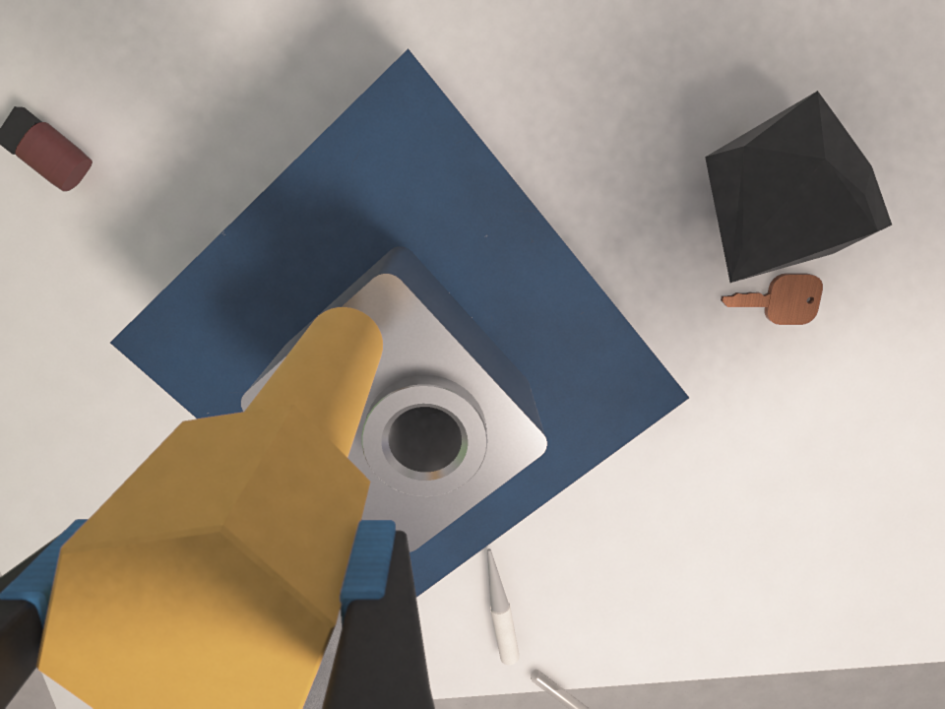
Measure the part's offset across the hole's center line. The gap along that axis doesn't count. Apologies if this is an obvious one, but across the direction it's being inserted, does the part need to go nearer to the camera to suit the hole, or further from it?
further

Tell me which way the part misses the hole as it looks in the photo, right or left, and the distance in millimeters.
Left, 30.9 millimeters

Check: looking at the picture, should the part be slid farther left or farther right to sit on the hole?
Farther right

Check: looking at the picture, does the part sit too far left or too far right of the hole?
Too far left
